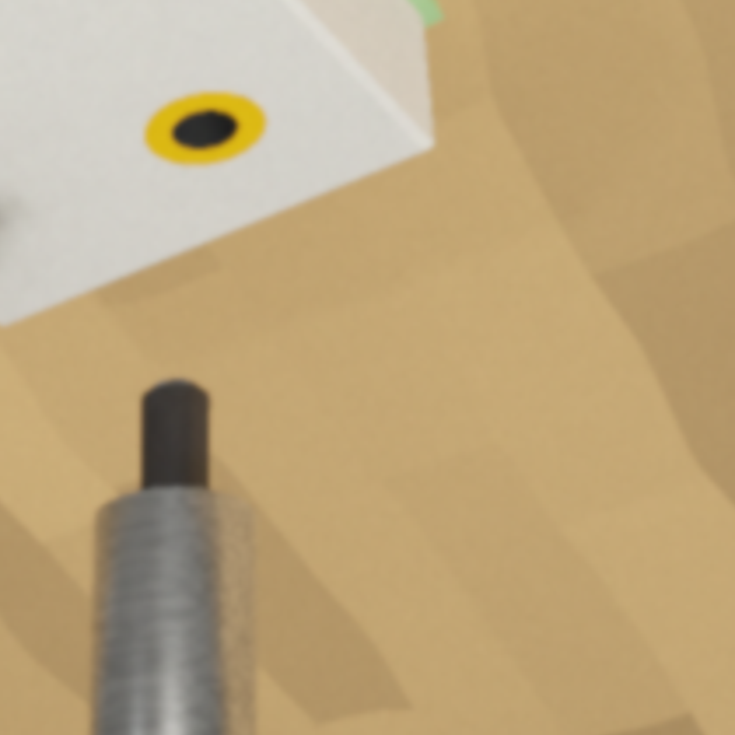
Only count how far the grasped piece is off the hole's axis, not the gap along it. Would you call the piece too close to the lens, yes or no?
Yes
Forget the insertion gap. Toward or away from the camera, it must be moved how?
Away from the camera
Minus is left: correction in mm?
3.4 mm
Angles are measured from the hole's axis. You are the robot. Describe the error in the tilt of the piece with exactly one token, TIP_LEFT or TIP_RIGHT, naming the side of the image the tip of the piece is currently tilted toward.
TIP_RIGHT
